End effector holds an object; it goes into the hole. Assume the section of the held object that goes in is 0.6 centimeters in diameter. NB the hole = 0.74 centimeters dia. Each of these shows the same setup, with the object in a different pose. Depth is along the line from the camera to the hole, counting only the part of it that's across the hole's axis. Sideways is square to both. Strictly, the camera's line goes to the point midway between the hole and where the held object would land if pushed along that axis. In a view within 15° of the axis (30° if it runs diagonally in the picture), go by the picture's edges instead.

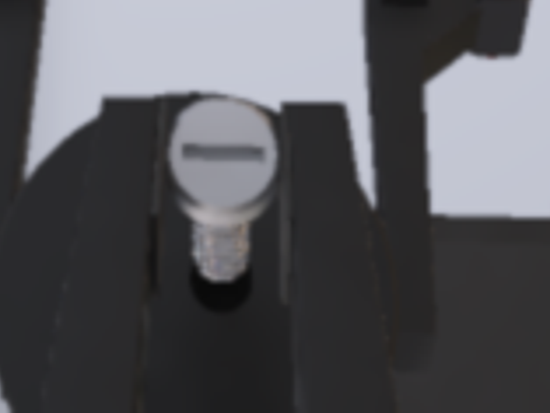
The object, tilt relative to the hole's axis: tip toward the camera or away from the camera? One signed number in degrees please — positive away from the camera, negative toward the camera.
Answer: 0
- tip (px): (221, 253)
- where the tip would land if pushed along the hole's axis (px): (221, 279)

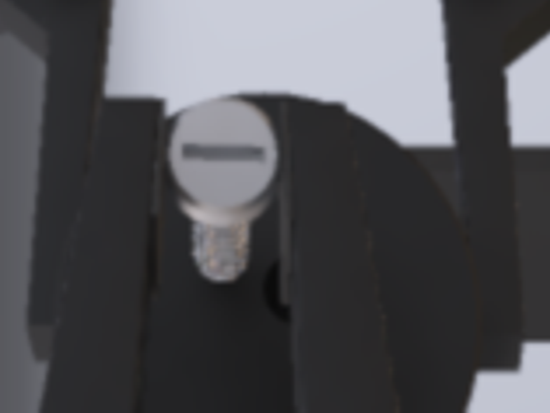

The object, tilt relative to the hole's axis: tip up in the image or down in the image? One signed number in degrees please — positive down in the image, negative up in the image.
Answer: 2
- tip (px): (221, 253)
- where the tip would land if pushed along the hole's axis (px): (223, 263)

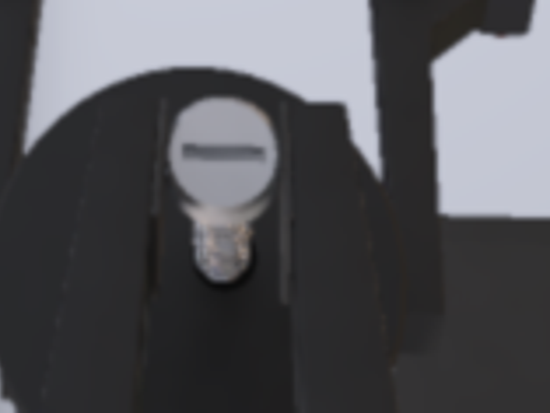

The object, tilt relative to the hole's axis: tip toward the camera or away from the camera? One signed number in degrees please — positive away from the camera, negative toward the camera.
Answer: 0
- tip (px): (222, 253)
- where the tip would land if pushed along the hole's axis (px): (222, 261)

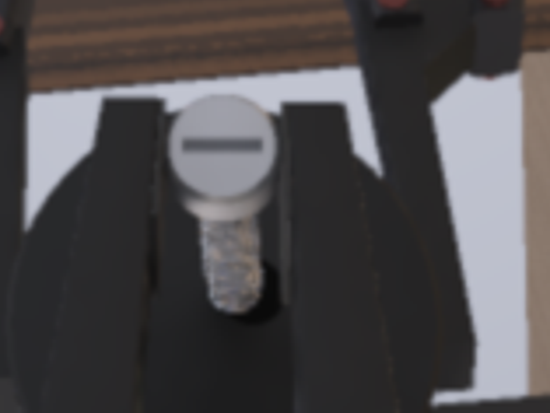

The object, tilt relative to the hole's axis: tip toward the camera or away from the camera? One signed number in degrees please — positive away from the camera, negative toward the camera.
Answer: -1
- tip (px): (234, 285)
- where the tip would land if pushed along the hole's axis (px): (234, 290)

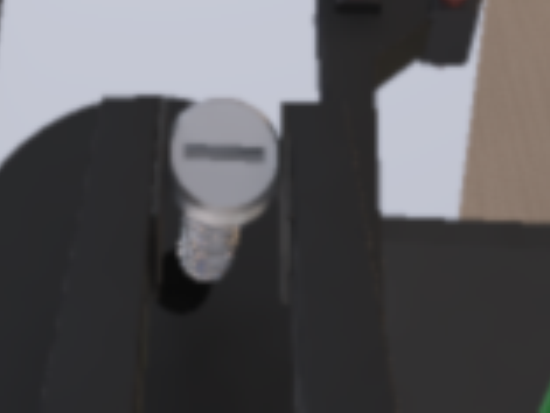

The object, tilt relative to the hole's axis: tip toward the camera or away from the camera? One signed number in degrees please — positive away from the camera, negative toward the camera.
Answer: 0
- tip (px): (206, 252)
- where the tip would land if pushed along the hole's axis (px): (200, 286)

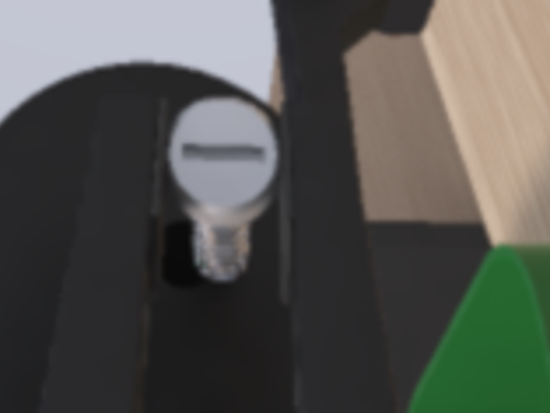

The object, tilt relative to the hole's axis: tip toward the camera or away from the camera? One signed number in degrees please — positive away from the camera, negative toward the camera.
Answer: 5
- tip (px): (221, 253)
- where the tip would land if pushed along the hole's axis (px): (219, 257)

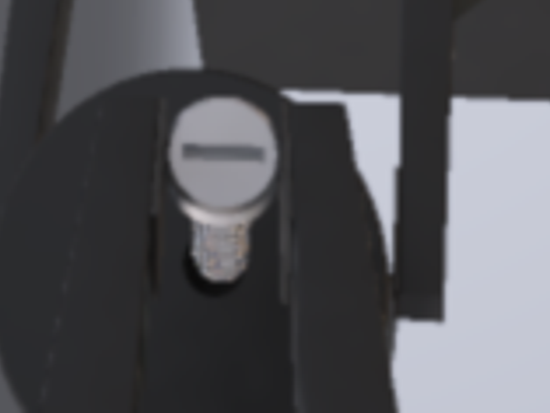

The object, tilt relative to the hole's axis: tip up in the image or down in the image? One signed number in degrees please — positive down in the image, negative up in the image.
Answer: 10
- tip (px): (221, 253)
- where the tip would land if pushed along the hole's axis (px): (231, 264)

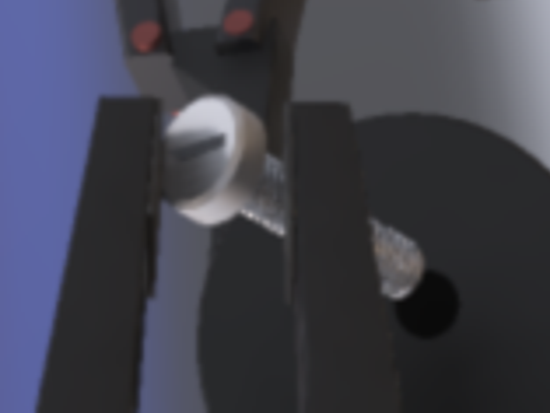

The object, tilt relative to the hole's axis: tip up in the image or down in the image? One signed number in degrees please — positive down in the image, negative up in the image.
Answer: 5
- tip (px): (401, 268)
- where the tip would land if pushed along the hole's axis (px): (426, 303)
